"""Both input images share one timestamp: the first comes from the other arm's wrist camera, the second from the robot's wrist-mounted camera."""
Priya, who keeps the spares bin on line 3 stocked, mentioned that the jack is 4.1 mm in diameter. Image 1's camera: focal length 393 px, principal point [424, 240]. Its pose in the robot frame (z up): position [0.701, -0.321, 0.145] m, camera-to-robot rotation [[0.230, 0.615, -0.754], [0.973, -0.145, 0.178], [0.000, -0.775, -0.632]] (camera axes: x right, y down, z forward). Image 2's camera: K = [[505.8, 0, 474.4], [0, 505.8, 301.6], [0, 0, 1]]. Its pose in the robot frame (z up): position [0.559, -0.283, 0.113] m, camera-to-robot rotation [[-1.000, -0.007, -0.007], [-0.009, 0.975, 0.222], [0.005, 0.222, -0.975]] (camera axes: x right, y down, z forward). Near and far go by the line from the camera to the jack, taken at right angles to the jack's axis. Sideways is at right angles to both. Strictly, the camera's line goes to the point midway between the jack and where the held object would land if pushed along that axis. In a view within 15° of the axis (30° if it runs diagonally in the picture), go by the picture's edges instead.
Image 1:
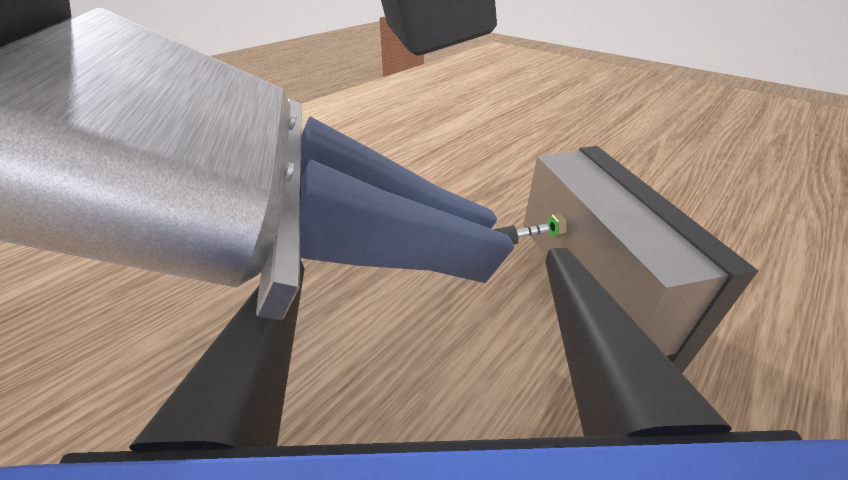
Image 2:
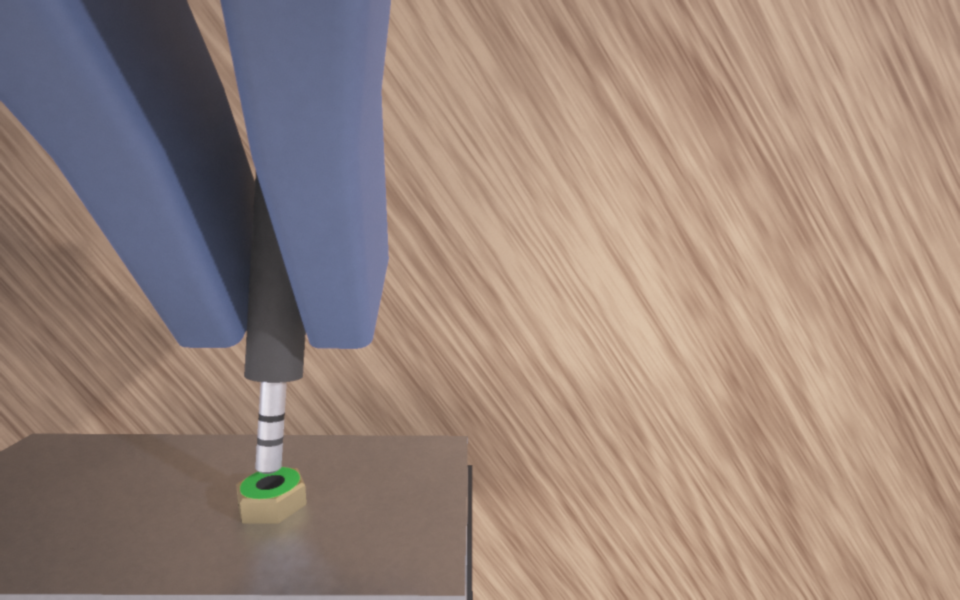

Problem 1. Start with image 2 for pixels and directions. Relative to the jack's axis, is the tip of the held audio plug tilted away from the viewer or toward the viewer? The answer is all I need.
Toward
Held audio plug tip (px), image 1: [548, 227]
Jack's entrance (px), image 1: [552, 226]
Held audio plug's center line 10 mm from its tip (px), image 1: [524, 232]
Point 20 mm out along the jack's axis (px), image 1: [507, 233]
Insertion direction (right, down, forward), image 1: [0.97, -0.15, 0.18]
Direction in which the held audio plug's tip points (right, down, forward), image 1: [0.98, -0.21, 0.02]
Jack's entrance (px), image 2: [270, 482]
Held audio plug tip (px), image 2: [268, 470]
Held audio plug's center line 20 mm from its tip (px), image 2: [276, 334]
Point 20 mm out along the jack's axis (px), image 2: [258, 352]
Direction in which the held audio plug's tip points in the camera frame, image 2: [-0.09, 0.99, 0.08]
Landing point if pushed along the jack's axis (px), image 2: [269, 482]
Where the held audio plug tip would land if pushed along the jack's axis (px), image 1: [552, 226]
